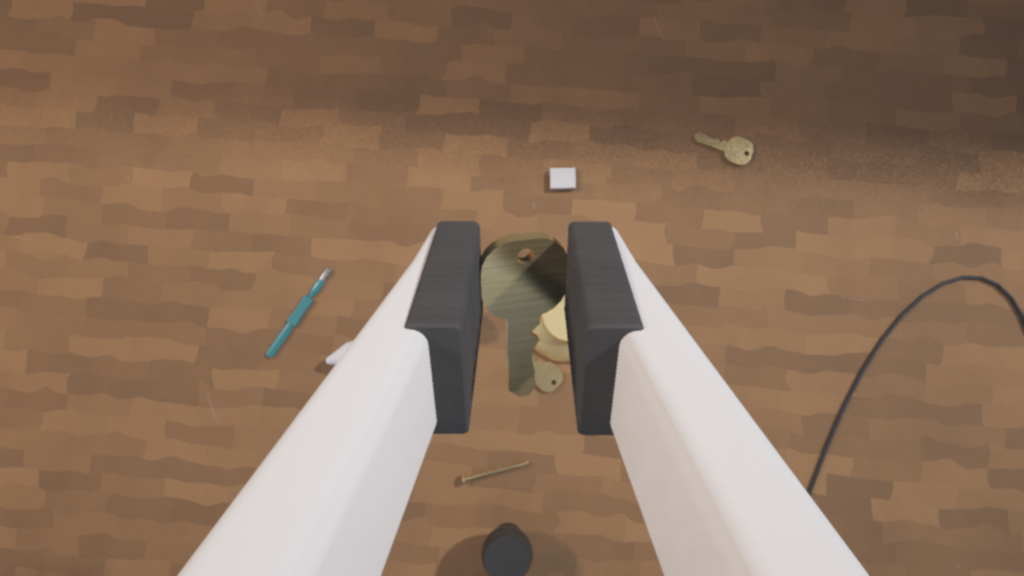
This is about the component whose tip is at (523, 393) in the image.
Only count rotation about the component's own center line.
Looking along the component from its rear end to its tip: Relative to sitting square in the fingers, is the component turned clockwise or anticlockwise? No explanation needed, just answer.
anticlockwise
